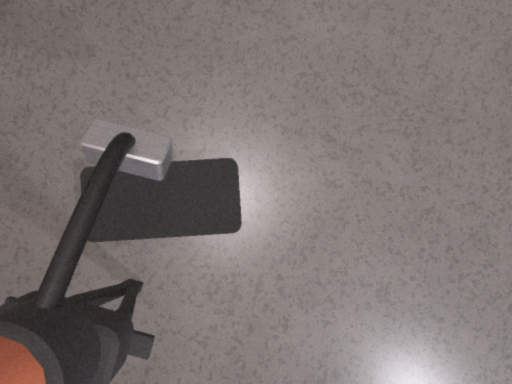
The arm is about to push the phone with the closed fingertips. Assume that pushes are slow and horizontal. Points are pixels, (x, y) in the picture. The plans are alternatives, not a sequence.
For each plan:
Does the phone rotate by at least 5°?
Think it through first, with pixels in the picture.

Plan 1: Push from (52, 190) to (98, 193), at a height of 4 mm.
Center of mass: (161, 199)
Looking along the push, its line passes 3 mm left of the center of mass.
That leaves almost no lever to turn it.
Answer: No.

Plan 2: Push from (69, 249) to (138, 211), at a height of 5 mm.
Center of mass: (161, 199)
Looking along the push, its line passes 1 mm left of the center of mass.
That leaves almost no lever to turn it.
Answer: No.
